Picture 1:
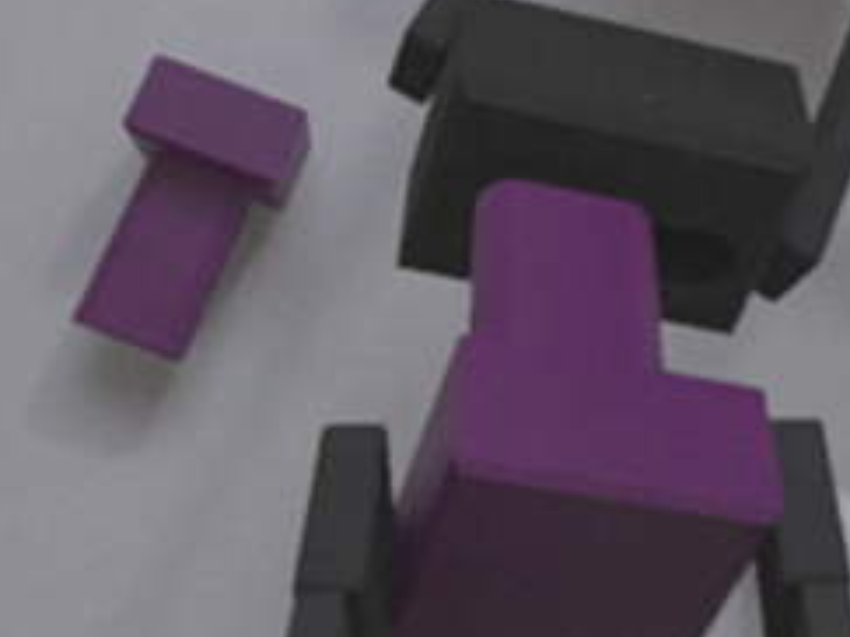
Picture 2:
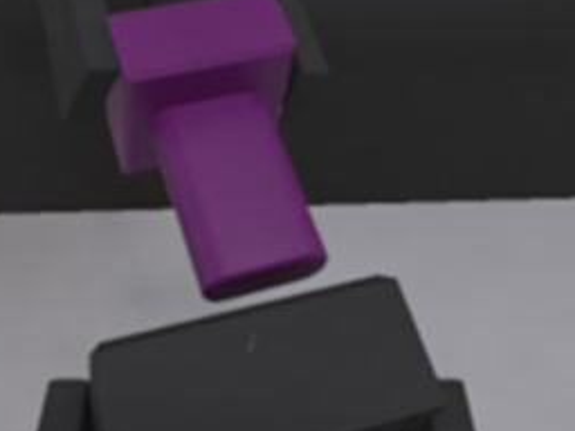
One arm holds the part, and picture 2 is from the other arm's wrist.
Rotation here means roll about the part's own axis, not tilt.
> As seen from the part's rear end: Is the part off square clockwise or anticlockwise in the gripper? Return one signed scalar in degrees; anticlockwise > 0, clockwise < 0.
-17
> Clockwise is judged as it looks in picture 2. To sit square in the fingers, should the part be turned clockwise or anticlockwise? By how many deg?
17° clockwise
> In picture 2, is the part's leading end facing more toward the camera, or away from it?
Toward
